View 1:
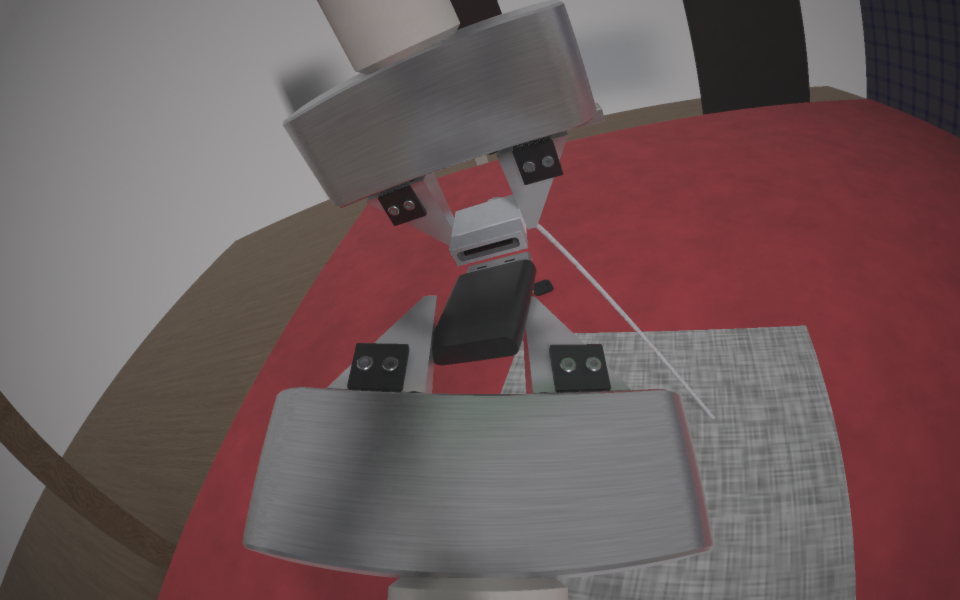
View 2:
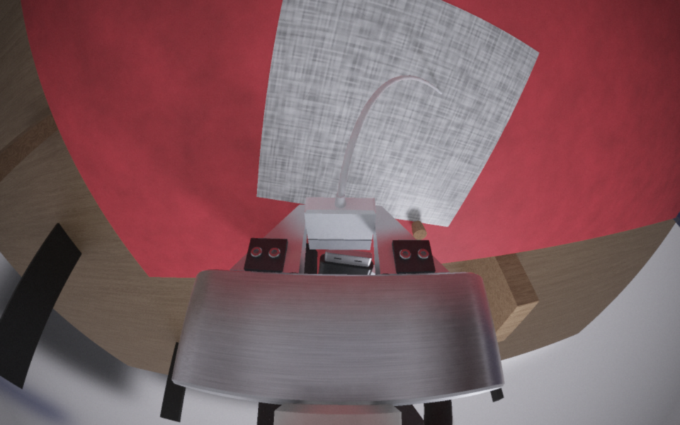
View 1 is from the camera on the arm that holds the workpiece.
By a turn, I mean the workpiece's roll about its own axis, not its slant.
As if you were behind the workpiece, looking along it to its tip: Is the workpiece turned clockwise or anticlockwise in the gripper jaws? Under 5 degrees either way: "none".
Anticlockwise
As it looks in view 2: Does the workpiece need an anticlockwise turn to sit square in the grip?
Yes
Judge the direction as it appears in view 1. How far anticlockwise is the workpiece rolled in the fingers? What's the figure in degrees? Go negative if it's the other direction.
+25
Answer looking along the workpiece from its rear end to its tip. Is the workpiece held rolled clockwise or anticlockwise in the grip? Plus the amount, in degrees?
25 degrees anticlockwise
